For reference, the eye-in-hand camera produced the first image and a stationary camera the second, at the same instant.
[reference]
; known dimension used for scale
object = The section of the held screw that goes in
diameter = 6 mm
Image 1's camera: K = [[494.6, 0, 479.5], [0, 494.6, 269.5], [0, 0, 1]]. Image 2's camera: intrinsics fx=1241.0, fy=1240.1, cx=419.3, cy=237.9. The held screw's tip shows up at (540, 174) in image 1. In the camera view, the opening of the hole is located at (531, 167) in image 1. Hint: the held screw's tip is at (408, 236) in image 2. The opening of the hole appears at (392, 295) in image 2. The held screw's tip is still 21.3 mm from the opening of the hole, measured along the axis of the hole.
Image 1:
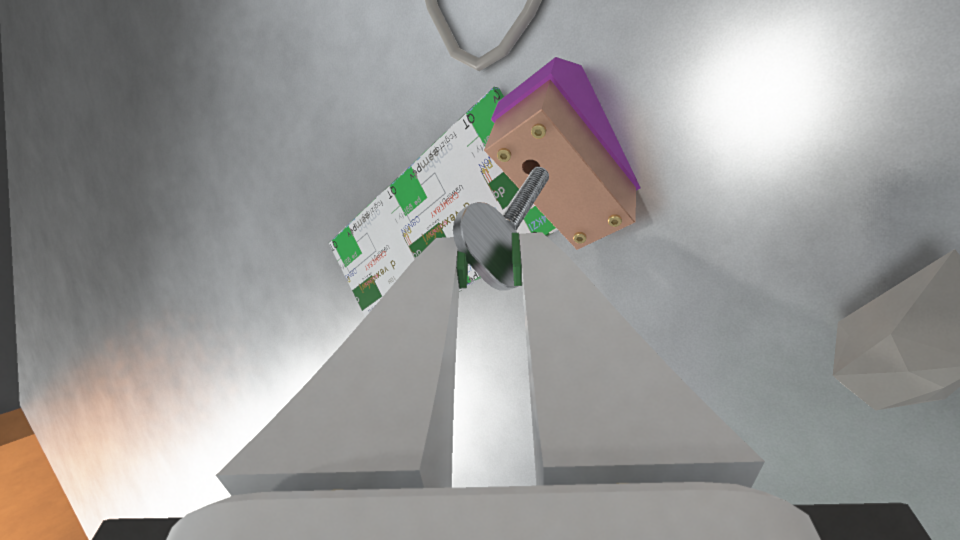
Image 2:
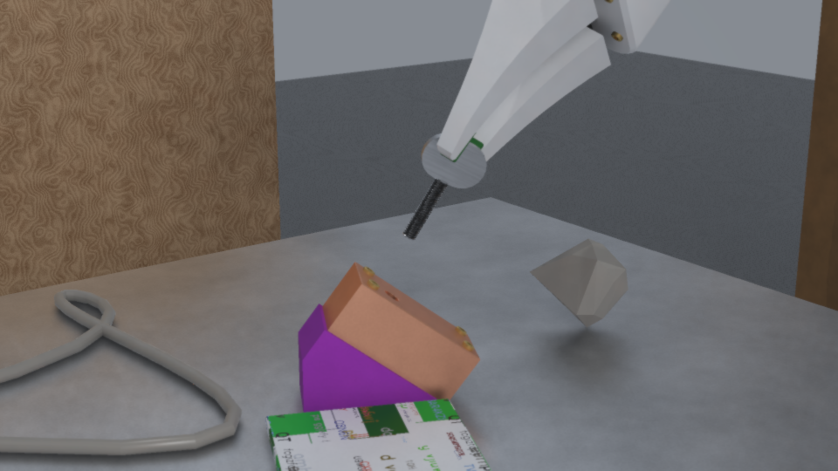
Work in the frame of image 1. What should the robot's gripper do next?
Swing the held screw's tail end 13 degrees right and 3 degrees to the near side, pivoting on its tip. Move the held screw 3.7 mm left and 12.9 mm to the far side. Then slide it straight in.
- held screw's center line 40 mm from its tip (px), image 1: (487, 255)
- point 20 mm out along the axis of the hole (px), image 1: (522, 200)
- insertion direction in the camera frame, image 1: [0.22, -0.70, 0.68]
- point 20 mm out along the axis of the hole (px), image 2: (421, 255)
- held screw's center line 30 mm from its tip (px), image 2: (445, 174)
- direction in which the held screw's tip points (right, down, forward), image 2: [-0.48, 0.80, 0.35]
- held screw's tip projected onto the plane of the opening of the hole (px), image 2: (377, 278)
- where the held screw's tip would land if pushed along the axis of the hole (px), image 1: (549, 139)
